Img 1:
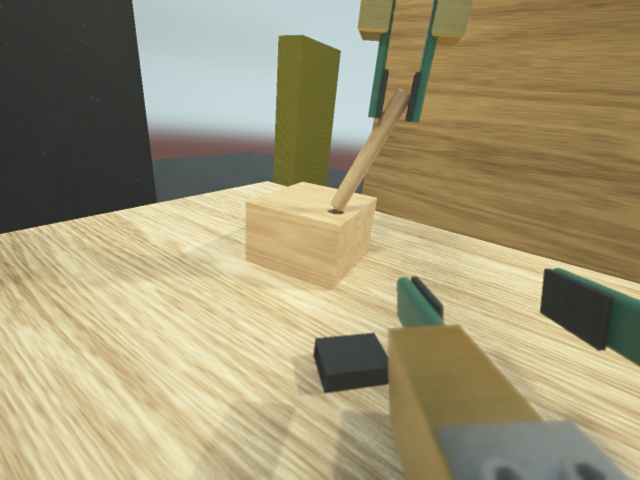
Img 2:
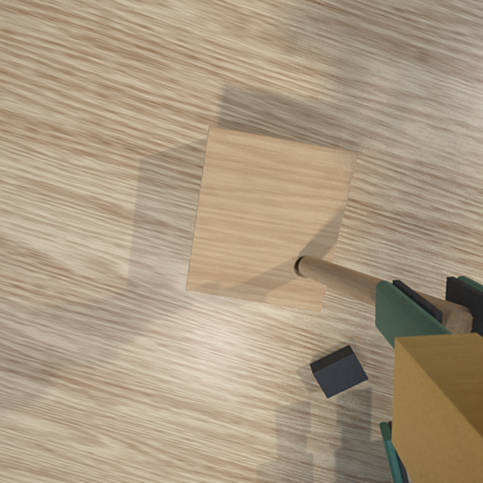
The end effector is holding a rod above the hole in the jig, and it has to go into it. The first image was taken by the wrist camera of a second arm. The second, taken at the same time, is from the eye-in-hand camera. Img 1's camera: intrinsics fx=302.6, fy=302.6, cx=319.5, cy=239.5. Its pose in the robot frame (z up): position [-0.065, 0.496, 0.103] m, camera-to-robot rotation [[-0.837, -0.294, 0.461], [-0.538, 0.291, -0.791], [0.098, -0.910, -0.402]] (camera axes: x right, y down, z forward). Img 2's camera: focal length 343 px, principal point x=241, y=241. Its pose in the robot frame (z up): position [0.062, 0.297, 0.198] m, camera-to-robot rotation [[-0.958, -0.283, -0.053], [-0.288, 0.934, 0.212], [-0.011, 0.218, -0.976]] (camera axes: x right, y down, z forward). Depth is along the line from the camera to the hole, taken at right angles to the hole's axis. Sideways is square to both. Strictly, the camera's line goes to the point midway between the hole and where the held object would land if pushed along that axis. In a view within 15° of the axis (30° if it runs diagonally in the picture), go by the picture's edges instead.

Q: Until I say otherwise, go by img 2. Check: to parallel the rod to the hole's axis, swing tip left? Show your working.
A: Tip at x=306, y=265
50 mm back along its center line: x=390, y=297
If it were straight, that would be at x=333, y=310
The difference has a component of 56.3 px right
At about 3.16 px/mm, that's 56.3 / 3.16 = 17.8 mm
Its tail end leans asin(17.8 / 50) = 21° that way, so its tip points left
=> No
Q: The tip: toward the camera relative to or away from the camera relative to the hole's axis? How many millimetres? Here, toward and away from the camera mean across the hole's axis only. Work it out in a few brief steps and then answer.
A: Img 2: tip at x=306, y=265, hole at x=305, y=267
Img 1: tip at x=336, y=207, hole at x=335, y=211
Let g be the gap along the axis, d the offset away from img 2's camera, and s the offset to the right in img 2
s ≈ 0.8 mm
In img 2 it looks -0.5 mm out along the axis: 0.33 g + 0.94 d - 0.01 s = -0.5
In img 1 it looks 2.9 mm out along the axis: 0.95 g - 0.29 d + 0.11 s = 2.9
Solving: g = 2.5 mm, d = -1.4 mm
=> Toward, 1.4 mm
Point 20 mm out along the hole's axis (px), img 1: x=339, y=180
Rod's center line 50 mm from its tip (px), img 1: x=379, y=134
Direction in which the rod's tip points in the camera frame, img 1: [-0.47, 0.78, 0.40]
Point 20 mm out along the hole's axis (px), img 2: x=313, y=281
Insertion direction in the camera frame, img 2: [0.01, -0.22, 0.98]
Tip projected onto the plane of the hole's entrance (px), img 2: x=305, y=263
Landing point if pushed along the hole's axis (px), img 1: x=336, y=210
